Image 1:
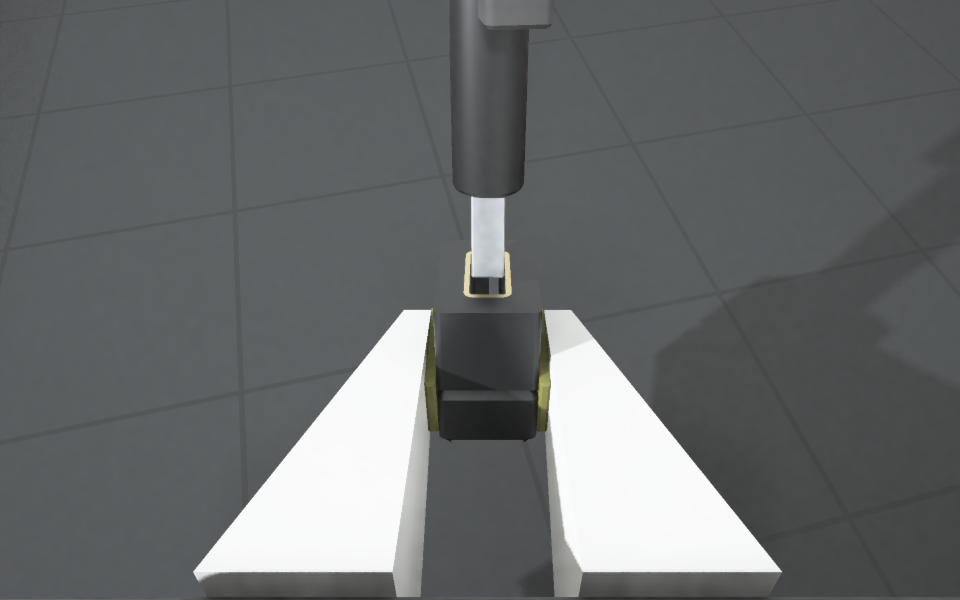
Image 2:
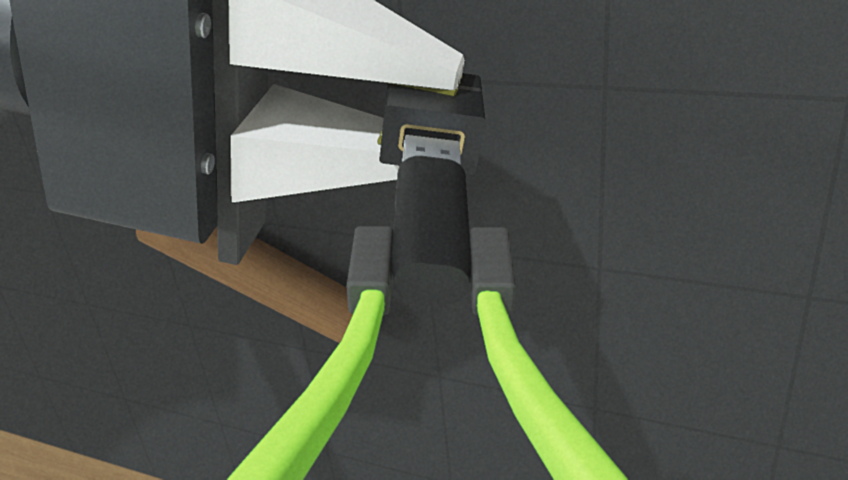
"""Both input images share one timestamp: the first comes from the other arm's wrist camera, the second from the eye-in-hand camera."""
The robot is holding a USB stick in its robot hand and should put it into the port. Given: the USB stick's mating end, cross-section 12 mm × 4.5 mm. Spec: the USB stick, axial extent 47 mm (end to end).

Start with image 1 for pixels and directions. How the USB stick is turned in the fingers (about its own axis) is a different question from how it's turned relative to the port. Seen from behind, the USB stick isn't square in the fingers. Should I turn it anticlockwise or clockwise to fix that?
anticlockwise
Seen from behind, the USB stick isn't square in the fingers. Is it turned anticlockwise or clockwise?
clockwise
